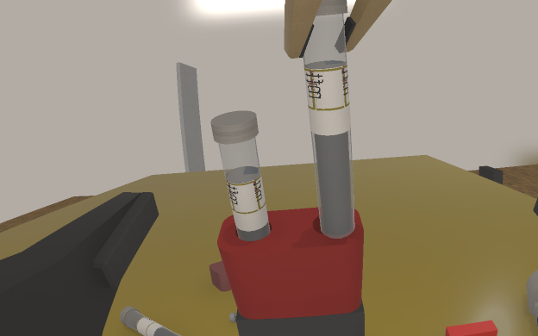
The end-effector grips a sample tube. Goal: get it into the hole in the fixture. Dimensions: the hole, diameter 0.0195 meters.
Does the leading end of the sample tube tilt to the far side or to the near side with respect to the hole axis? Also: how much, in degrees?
Far side, 1 degree

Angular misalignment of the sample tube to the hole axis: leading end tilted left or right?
Right

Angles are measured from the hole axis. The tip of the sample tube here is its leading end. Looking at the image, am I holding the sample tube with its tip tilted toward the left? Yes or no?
No

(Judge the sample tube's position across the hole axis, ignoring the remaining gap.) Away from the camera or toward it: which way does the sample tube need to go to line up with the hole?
away

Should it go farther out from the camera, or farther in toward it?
Farther out from the camera, 5.1 mm.

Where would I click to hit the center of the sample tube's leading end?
(337, 228)

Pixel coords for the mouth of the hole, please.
(331, 223)

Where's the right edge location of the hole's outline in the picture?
(350, 222)

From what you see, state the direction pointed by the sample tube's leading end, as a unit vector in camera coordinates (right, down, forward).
[0.09, 0.88, 0.46]

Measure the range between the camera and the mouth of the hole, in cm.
17.5 cm

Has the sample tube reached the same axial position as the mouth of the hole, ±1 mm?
Yes

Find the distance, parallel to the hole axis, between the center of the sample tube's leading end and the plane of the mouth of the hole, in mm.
0.4 mm

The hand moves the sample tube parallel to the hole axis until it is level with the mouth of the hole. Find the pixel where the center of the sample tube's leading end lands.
(337, 229)

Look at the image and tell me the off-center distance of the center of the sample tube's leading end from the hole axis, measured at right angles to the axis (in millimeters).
6.0 mm
